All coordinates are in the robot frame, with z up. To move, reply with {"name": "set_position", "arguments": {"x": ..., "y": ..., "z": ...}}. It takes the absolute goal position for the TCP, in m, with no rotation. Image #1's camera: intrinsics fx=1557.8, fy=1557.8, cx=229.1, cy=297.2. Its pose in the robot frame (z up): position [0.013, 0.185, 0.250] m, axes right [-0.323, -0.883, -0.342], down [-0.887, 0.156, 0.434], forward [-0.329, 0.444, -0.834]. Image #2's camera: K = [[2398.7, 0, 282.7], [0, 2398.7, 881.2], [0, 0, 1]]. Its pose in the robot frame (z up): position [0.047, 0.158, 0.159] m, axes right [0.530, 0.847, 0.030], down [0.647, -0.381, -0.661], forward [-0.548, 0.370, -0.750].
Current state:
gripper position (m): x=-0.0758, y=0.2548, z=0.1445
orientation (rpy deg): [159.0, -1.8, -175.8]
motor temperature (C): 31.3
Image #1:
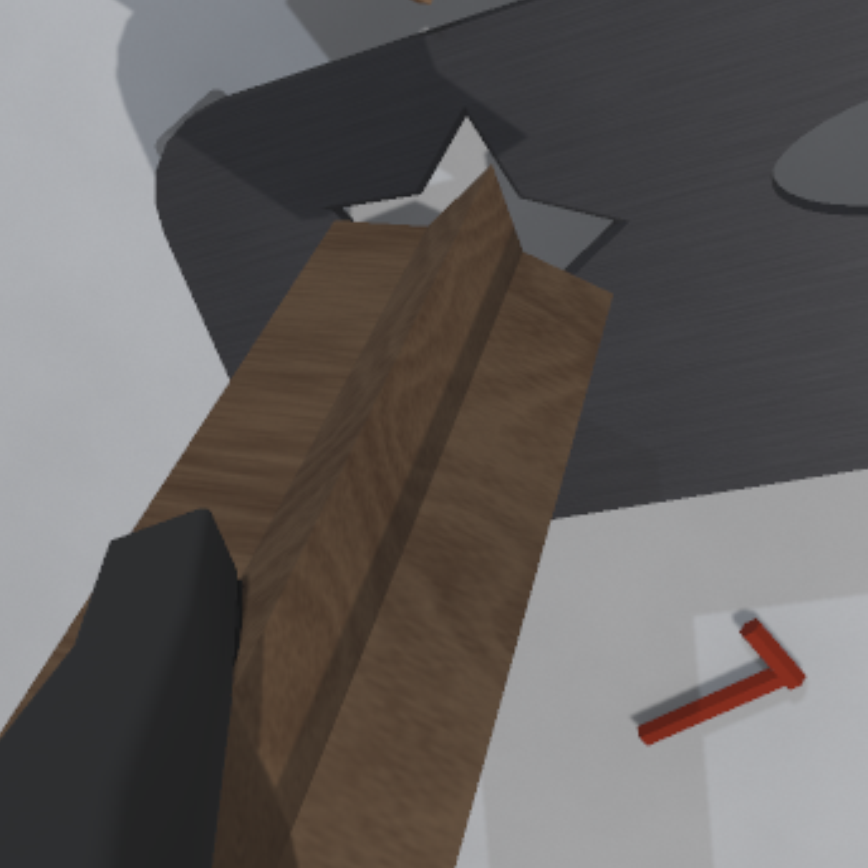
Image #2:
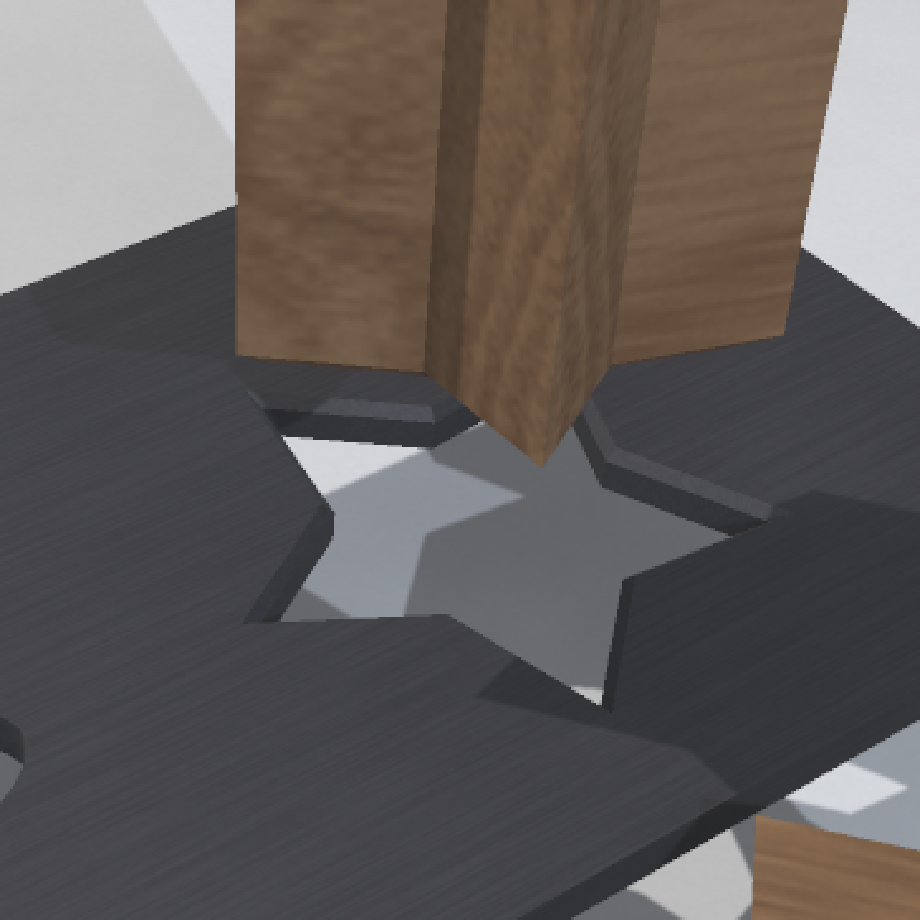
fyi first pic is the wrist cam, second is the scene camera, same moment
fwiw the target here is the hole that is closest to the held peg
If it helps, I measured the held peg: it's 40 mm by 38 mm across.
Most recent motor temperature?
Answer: 31.3 C
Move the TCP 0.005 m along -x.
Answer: {"name": "set_position", "arguments": {"x": -0.0808, "y": 0.2548, "z": 0.1445}}
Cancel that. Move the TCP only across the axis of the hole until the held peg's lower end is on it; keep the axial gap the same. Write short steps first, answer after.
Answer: Now at x=-0.0758, y=0.2548, z=0.1445
Move by x=-0.0058, y=0.0065, z=0.0000
x: -0.0758 - 0.0058 = -0.0816
y: 0.2548 + 0.0065 = 0.2613
z: 0.1445 + 0.0000 = 0.1445
=> {"name": "set_position", "arguments": {"x": -0.0816, "y": 0.2613, "z": 0.1445}}
